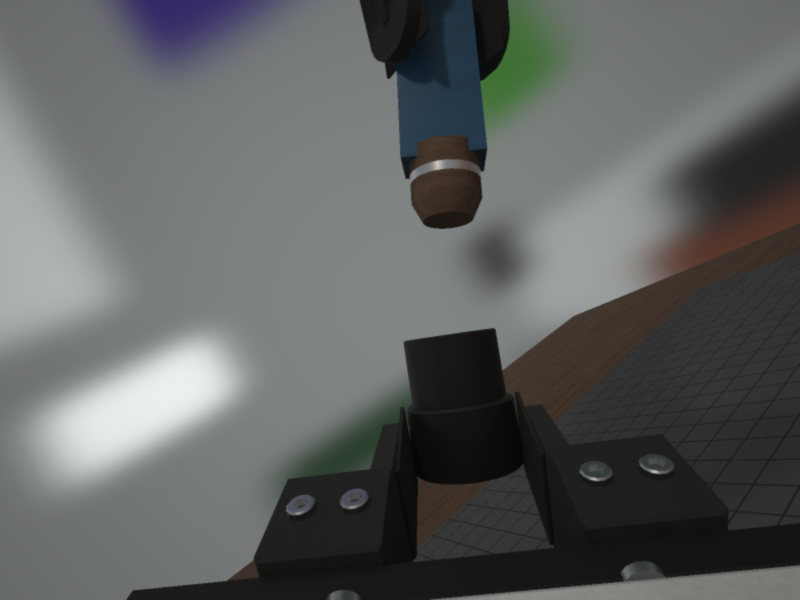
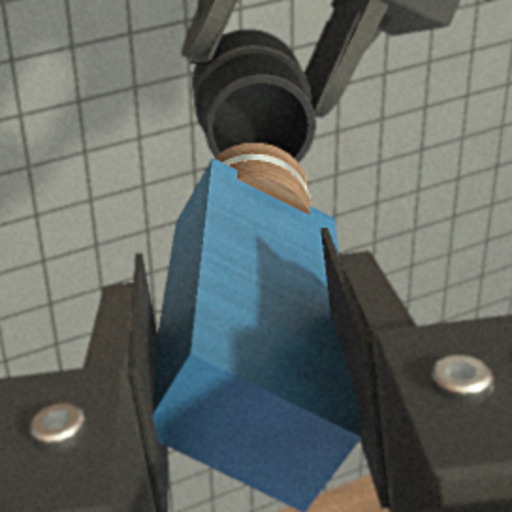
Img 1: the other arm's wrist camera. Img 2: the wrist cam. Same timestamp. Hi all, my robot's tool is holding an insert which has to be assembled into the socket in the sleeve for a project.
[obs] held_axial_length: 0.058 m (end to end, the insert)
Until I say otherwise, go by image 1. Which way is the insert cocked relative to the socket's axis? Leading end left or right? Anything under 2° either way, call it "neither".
Left
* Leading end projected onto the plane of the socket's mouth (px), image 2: [241, 121]
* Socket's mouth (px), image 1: [448, 334]
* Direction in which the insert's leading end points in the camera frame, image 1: [0.05, 0.98, -0.17]
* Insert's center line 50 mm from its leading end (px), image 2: [250, 381]
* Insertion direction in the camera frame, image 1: [0.14, 0.99, -0.10]
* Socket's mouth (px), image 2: [260, 128]
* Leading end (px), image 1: [448, 220]
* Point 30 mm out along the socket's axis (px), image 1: [429, 207]
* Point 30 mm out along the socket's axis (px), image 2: [280, 195]
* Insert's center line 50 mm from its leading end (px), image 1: [434, 30]
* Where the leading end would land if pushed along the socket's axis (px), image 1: [465, 332]
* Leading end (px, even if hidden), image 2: [254, 178]

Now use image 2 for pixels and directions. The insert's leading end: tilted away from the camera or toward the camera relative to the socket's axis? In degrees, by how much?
0°

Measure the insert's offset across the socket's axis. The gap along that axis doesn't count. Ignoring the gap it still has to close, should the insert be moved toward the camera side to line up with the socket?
No
